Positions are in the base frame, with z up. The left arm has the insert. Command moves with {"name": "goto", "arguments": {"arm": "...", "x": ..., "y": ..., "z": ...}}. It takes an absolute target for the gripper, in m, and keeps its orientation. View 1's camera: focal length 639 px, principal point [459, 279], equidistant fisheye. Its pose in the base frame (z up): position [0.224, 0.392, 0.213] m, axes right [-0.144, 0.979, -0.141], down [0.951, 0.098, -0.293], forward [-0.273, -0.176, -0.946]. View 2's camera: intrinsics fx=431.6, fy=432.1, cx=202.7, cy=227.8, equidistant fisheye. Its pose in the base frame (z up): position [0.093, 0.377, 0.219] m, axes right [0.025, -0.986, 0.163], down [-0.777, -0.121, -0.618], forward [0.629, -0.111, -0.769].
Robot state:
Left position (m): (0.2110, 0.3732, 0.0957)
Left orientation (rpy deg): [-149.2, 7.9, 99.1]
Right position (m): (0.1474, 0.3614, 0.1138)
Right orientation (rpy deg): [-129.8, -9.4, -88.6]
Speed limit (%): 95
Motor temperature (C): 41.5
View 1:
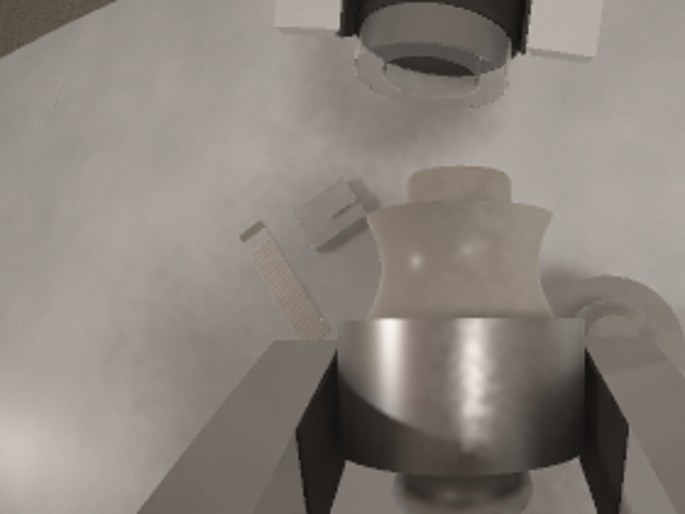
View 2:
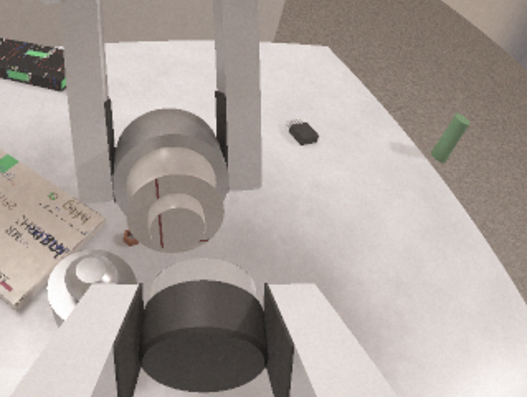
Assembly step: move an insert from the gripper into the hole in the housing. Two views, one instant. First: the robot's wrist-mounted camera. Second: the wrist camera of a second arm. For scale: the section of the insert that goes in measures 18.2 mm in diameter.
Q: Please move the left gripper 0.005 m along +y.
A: {"name": "goto", "arguments": {"arm": "left", "x": 0.2110, "y": 0.3782, "z": 0.0957}}

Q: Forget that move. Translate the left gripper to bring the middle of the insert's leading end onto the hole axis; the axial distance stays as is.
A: {"name": "goto", "arguments": {"arm": "left", "x": 0.2104, "y": 0.3644, "z": 0.0918}}
